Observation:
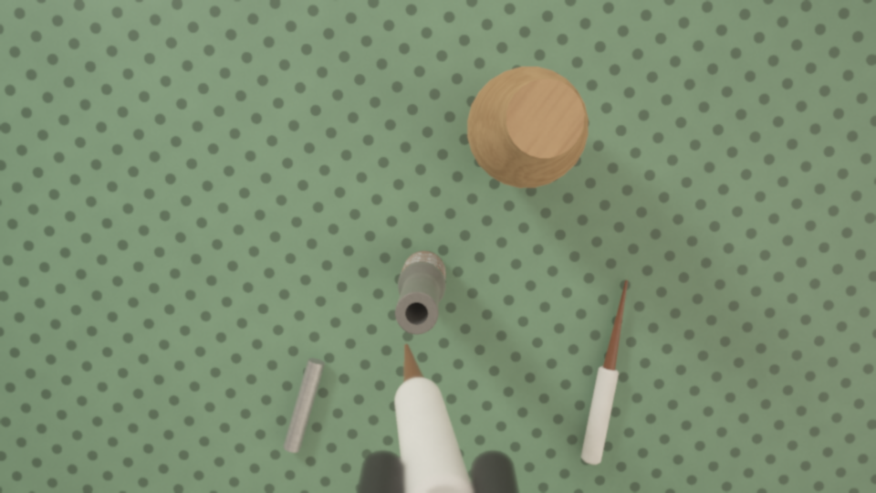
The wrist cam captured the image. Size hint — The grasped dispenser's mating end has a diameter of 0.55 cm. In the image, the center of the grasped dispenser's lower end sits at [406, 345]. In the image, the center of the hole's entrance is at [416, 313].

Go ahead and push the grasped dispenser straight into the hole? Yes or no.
No. Swing the grasped dispenser's rear end 6° left, pivoting on its tip. Move the grasped dispenser 0.8 mm right and 1.4 mm down in the image. Then slide it straight in.

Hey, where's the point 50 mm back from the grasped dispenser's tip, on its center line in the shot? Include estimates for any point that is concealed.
[421, 415]

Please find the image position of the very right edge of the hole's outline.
[428, 313]

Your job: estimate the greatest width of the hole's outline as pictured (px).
23 px

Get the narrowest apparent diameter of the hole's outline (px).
23 px

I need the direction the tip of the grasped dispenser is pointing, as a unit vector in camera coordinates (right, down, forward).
[-0.10, -0.10, 0.99]

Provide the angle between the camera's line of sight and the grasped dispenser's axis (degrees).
14°

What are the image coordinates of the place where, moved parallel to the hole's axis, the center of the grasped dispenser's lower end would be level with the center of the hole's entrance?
[414, 309]
